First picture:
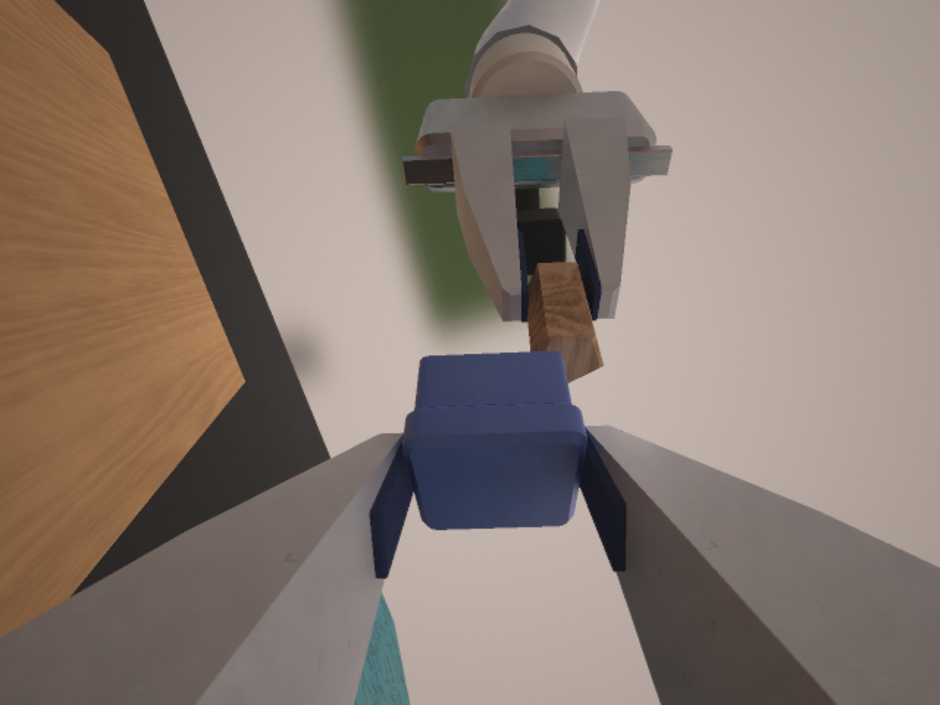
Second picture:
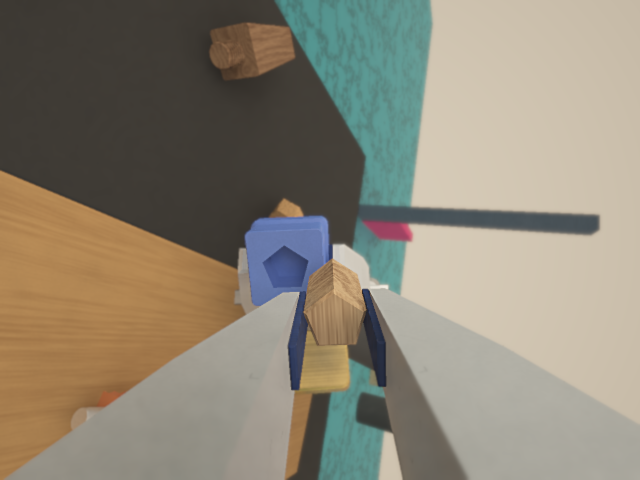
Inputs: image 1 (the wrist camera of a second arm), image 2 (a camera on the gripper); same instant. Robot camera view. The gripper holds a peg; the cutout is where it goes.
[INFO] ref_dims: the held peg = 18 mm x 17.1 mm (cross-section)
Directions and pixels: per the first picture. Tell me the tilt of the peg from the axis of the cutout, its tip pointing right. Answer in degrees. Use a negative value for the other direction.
-1

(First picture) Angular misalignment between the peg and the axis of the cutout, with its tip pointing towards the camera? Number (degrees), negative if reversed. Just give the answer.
1

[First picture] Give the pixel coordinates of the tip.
[569, 361]

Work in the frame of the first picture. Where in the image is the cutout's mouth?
[492, 400]

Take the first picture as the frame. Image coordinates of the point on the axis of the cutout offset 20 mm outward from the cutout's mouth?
[490, 342]

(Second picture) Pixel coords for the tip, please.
[333, 281]

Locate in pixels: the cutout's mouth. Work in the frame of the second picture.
[286, 268]

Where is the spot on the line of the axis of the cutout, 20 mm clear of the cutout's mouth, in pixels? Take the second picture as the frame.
[277, 287]

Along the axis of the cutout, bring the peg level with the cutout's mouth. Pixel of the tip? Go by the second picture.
[333, 273]

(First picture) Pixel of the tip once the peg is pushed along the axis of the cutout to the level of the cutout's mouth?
[575, 389]

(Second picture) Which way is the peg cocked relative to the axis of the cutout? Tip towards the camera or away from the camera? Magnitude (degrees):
Away, 2°

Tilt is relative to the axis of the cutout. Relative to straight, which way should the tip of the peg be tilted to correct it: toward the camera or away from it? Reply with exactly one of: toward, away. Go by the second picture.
toward
